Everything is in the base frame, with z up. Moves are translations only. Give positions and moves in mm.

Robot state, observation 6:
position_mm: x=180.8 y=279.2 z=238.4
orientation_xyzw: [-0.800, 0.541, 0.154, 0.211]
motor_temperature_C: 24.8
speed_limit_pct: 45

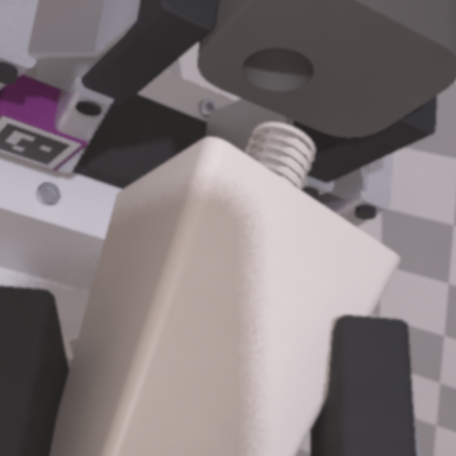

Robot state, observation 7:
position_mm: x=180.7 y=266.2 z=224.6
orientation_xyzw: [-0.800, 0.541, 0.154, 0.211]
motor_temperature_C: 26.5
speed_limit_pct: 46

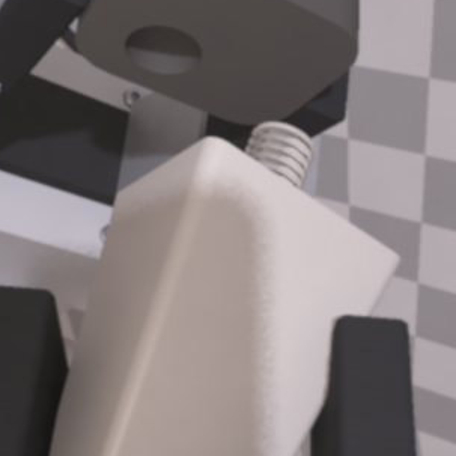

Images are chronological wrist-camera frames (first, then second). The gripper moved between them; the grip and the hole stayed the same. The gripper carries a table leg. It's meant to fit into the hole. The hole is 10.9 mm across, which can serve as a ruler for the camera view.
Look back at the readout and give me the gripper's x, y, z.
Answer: x=180.7 y=266.2 z=224.6
